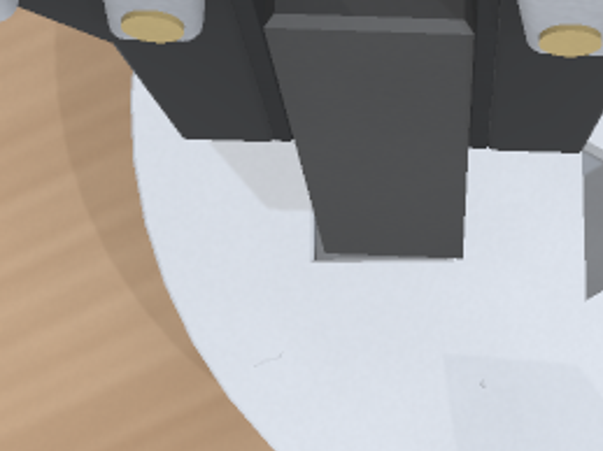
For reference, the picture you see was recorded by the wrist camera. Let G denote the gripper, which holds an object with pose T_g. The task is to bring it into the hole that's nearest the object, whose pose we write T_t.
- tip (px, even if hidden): (395, 223)
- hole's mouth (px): (381, 220)
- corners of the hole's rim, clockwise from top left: (313, 183), (449, 182), (450, 258), (313, 259)
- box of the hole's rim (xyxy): [313, 182, 450, 259]
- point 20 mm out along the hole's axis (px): (377, 201)
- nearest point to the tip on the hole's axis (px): (379, 209)
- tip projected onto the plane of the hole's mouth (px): (396, 233)
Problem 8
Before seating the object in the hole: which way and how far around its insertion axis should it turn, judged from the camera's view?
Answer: counterclockwise 3°
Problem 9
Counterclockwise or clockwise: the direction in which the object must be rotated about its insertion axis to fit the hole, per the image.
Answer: counterclockwise
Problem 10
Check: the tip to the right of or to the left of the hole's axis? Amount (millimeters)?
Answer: 2 mm right
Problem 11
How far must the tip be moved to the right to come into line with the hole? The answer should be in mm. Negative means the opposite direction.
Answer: -2
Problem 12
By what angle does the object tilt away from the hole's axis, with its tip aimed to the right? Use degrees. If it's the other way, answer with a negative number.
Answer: +1
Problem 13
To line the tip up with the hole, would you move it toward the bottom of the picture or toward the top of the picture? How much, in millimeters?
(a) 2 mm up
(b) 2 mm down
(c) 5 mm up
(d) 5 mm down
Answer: a
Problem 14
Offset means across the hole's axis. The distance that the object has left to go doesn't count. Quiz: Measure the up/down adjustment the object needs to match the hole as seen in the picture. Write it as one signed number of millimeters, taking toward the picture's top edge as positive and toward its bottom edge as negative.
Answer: +2 mm
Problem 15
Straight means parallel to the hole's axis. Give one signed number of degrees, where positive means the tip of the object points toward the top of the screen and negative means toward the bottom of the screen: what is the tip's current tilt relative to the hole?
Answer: -11
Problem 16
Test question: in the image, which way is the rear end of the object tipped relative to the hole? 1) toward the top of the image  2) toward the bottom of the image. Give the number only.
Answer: 1
